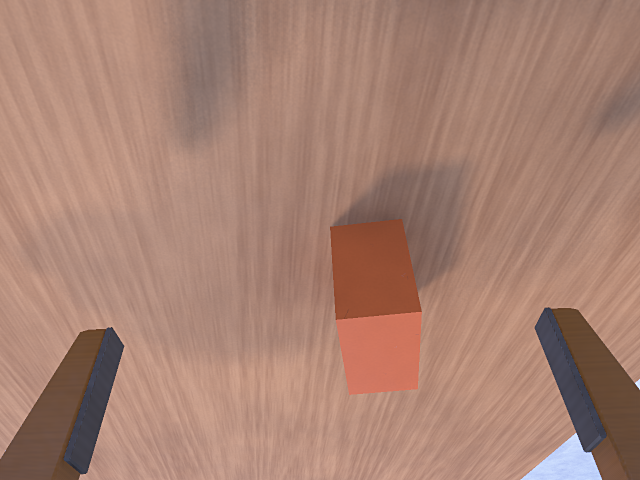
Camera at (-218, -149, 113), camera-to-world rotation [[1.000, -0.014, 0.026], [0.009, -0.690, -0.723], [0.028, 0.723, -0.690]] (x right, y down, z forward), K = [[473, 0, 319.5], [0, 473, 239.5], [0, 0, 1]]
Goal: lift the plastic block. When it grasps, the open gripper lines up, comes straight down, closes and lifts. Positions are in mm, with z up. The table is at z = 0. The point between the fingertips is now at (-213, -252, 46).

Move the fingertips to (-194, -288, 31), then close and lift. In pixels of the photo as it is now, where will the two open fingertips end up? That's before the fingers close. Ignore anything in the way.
(221, 355) and (546, 341)

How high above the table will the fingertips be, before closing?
31 mm

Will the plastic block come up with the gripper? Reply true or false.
true
